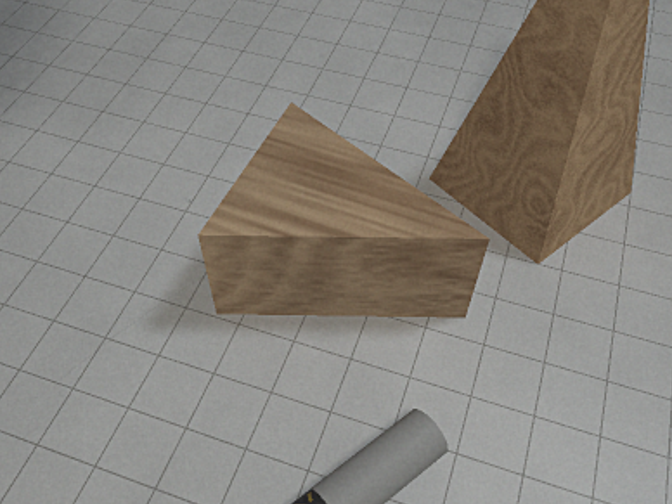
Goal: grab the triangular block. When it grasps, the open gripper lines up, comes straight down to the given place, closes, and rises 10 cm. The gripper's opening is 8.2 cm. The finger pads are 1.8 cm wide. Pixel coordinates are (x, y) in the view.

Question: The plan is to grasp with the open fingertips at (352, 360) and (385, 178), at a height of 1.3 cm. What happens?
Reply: It's held firmly, and lifts cleanly.
